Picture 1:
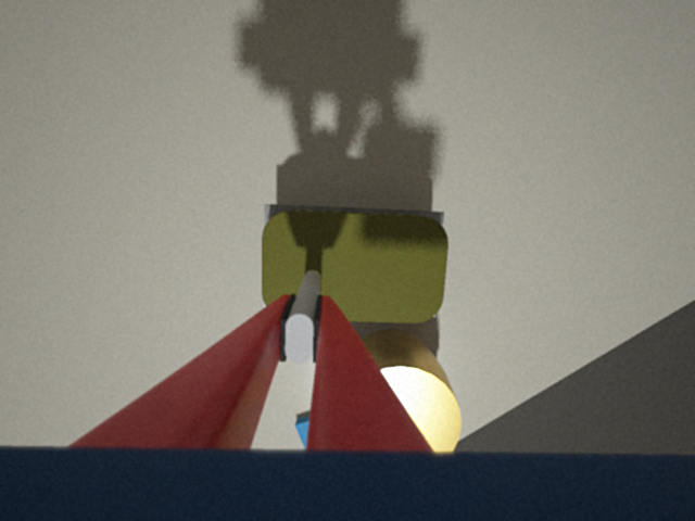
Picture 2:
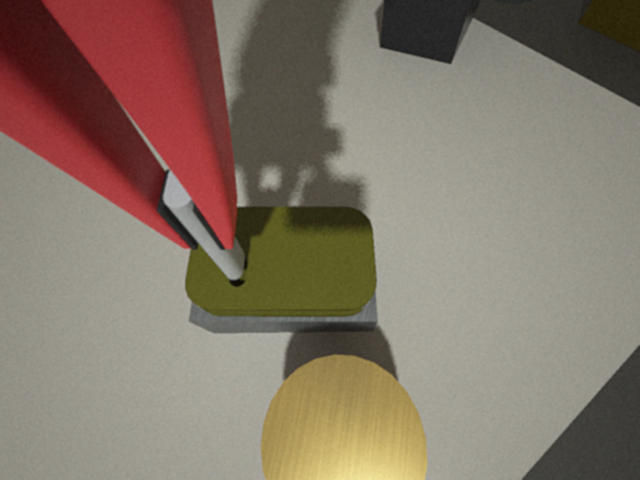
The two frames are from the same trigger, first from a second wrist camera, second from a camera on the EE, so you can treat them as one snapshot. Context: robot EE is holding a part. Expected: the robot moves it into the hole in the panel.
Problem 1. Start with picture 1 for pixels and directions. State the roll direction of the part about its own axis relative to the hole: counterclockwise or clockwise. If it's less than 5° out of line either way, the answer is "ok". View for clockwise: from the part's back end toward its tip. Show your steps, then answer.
Across its tip, its midline runs from (303, 286) to (320, 287)
Matched to the hole, that would run from (303, 286) to (320, 287)
So it's rolled about 0°
Answer: ok
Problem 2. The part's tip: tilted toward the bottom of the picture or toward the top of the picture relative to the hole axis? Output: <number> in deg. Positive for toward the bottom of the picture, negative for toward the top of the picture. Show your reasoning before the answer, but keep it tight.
Tip at (312, 287)
50 mm back along its center line: (303, 321)
If it were straight, that would be at (303, 321)
The difference has a component of 0.0 px toward the bottom of the picture
At about 2.81 px/mm, that's 0.0 / 2.81 = 0.0 mm
Its back end leans asin(0.0 / 50) = 0° that way
Answer: 0
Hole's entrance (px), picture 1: (312, 285)
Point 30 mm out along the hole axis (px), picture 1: (308, 301)
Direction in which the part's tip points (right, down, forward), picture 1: [-0.04, -0.16, 0.99]
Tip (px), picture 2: (235, 263)
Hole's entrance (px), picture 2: (238, 271)
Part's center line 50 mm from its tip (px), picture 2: (199, 211)
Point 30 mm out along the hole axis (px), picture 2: (221, 247)
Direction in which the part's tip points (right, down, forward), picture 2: [0.00, 0.41, 0.91]
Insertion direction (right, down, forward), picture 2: [0.00, 0.41, 0.91]
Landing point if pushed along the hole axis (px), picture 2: (238, 269)
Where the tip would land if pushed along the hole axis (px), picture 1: (312, 283)
